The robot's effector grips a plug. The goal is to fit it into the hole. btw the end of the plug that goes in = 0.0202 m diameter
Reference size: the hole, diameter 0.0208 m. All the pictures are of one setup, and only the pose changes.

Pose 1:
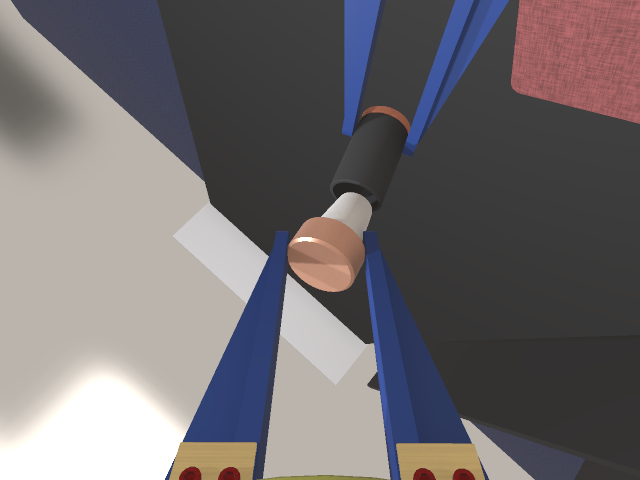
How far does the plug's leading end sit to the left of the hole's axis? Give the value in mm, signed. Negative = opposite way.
-2

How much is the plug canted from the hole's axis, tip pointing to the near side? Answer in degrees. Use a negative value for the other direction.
-18.4

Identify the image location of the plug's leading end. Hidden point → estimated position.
[354, 207]

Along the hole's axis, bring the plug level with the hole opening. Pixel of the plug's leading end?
[357, 200]

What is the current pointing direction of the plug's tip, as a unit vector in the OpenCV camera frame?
[0.42, -0.65, 0.64]

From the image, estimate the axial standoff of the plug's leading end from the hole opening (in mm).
4 mm

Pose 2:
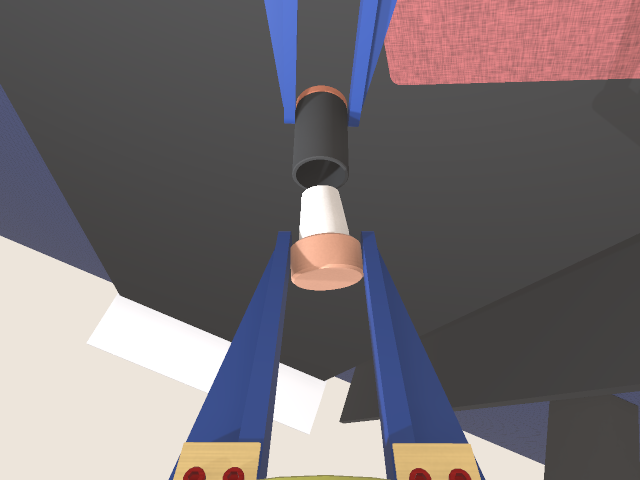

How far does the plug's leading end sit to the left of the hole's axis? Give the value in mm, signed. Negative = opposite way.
0

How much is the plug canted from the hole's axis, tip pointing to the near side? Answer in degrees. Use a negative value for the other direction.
5.9

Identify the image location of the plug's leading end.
[320, 195]

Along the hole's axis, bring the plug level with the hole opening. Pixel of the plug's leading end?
[320, 182]

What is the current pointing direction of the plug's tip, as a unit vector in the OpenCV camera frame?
[-0.08, -0.91, 0.41]

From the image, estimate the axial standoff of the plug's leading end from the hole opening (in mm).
7 mm

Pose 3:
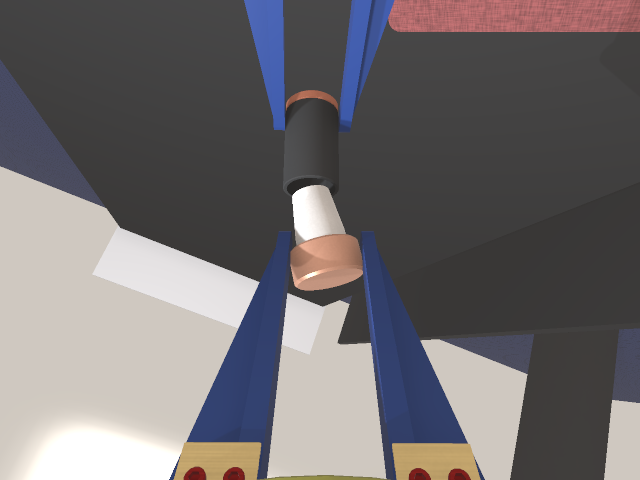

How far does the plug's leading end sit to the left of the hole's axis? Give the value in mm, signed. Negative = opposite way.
0

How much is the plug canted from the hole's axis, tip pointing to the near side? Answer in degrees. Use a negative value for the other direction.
-0.4

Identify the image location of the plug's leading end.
[310, 194]

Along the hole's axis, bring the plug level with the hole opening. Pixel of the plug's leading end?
[310, 187]

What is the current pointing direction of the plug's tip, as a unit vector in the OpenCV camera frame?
[-0.21, -0.92, 0.33]

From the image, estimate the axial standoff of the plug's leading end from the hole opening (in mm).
3 mm
